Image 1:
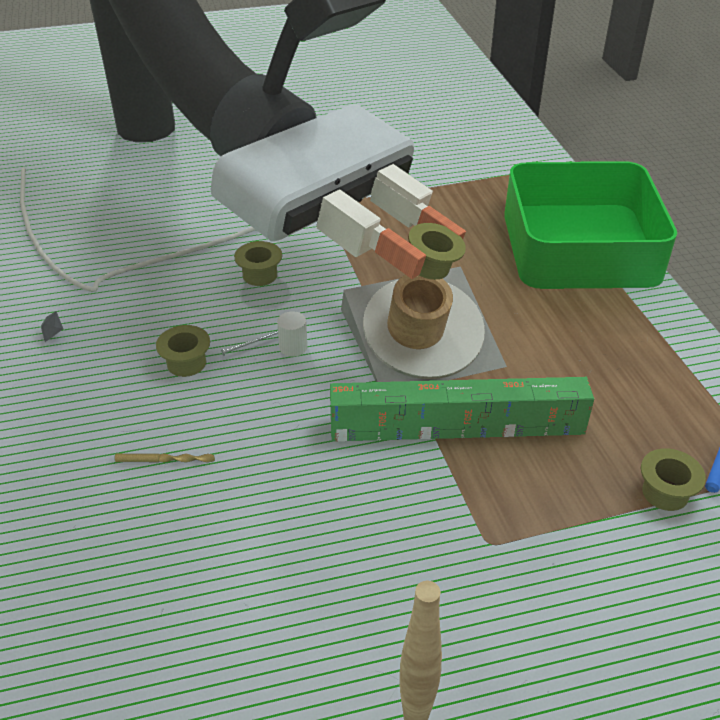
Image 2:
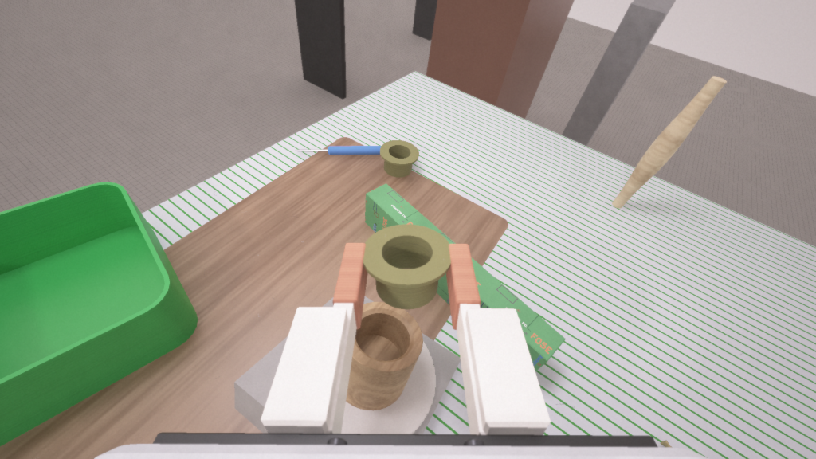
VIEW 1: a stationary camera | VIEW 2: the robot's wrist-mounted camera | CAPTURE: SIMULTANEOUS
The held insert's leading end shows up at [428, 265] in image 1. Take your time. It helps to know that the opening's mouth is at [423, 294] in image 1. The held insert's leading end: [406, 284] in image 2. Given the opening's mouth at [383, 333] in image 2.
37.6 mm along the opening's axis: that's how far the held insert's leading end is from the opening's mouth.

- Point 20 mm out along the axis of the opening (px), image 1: [427, 277]
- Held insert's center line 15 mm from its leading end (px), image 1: [434, 248]
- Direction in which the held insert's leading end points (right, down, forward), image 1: [-0.22, 0.68, 0.70]
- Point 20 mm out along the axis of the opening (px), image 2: [392, 309]
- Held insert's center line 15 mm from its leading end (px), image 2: [407, 262]
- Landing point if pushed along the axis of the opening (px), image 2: [389, 332]
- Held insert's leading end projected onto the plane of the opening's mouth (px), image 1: [421, 297]
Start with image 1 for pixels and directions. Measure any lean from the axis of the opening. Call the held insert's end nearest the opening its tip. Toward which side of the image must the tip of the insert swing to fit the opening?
Right
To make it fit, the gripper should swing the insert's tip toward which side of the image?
Right
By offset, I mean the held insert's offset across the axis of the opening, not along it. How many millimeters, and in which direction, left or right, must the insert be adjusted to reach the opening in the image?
0.9 mm, right
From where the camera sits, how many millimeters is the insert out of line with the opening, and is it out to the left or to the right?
0.9 mm, to the left
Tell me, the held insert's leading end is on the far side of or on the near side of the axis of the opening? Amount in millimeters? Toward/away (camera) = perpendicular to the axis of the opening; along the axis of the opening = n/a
Near side, 3.3 mm
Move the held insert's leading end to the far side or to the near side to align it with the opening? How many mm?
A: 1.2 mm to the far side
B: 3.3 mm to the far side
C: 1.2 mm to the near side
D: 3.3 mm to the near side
B
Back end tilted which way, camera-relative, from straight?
Away from the camera.
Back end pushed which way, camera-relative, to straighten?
Toward the camera.
